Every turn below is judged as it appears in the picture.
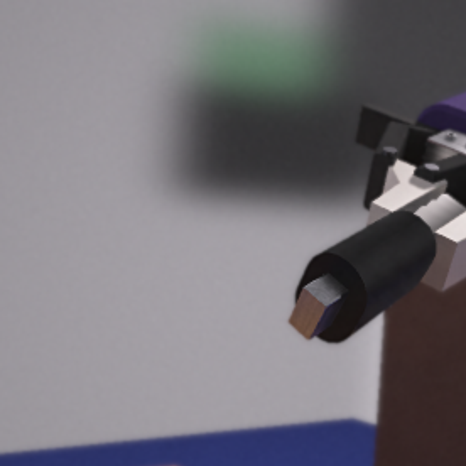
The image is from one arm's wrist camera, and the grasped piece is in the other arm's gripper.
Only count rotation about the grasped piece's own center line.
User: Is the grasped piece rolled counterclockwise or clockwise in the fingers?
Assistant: Clockwise
